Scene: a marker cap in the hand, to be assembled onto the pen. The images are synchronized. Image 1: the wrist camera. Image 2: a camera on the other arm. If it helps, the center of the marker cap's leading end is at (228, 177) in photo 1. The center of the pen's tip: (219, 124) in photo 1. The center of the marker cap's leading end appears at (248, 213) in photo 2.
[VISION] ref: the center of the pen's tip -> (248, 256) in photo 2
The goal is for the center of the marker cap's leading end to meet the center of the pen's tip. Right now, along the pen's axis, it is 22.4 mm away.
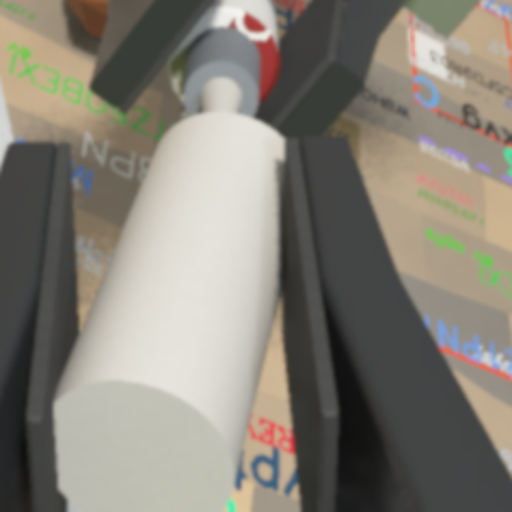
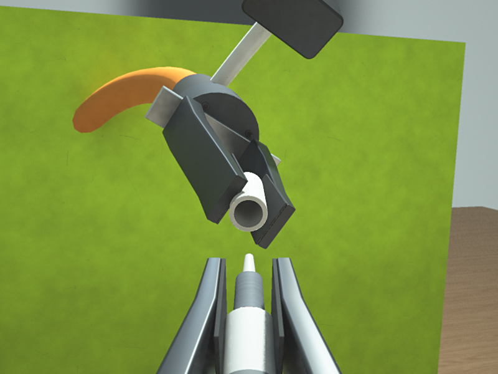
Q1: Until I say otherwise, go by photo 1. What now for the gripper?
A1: Swing the marker cap's rear end 10° to the right and 17° toward the viewer, pivoting on its leading end. Shift the marker cap 0.1 cm to the left and 0.1 cm away from the viewer. Then push it straight on.
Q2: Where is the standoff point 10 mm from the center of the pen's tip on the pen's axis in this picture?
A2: (218, 150)
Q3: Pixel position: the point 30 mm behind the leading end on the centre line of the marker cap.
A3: (159, 389)
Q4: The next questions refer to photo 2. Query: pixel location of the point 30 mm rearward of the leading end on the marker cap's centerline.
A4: (247, 192)
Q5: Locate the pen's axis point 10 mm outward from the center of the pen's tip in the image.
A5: (248, 238)
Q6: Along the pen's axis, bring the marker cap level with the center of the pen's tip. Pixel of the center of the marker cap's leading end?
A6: (248, 253)
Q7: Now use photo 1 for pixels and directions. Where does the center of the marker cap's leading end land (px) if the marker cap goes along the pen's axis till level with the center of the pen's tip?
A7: (230, 113)
